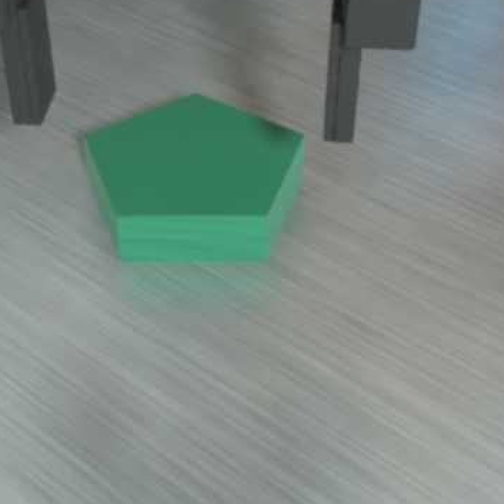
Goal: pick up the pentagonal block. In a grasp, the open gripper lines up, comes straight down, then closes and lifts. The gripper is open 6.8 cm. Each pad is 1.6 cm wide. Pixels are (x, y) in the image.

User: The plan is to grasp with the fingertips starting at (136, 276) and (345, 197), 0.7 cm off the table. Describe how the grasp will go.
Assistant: It slips out as the fingers close.
